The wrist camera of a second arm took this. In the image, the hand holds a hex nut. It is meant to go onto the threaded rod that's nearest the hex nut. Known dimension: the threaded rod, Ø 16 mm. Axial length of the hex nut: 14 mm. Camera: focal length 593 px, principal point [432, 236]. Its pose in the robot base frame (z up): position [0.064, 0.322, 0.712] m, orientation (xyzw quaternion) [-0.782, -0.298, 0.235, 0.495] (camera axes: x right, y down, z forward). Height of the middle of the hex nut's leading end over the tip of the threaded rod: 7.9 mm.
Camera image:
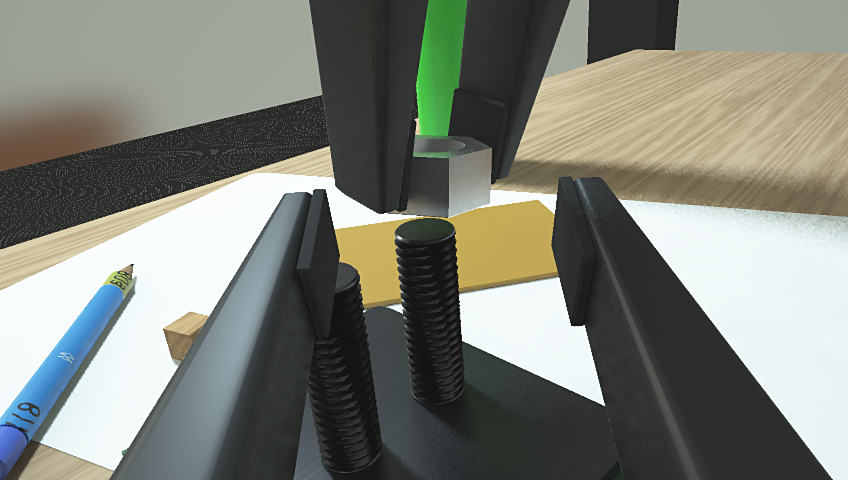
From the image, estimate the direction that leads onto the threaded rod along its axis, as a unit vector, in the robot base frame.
[0.00, 0.00, -1.00]

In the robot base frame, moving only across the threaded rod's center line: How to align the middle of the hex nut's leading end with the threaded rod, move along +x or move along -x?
-x

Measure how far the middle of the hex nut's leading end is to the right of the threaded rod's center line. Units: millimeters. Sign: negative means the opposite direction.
2.0

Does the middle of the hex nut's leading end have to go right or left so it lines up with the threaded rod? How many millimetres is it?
Left, 2.0 mm

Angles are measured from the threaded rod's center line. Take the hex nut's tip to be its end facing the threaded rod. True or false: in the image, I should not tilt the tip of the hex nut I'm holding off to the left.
True

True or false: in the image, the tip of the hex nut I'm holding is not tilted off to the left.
False

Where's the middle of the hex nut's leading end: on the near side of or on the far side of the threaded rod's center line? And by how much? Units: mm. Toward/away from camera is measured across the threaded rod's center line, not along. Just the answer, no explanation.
Near side, 1.3 mm

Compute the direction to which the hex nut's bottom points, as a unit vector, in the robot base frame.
[0.00, -0.09, -1.00]

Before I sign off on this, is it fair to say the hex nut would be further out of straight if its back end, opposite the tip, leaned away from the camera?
Yes

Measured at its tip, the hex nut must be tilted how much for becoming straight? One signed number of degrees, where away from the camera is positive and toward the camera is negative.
+3.5°

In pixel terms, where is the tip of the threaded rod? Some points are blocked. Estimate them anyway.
[424, 228]

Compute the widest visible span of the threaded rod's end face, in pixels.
57 px

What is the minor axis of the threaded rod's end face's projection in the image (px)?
22 px

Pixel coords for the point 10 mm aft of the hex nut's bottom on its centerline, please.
[430, 160]

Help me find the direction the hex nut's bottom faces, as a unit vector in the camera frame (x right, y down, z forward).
[0.01, 0.94, 0.34]

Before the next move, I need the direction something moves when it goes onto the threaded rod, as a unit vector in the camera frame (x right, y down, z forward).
[0.07, 0.91, 0.40]

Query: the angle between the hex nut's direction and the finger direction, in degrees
10.2 degrees

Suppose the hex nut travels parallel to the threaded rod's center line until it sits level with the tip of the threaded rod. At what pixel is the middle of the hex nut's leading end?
[432, 230]
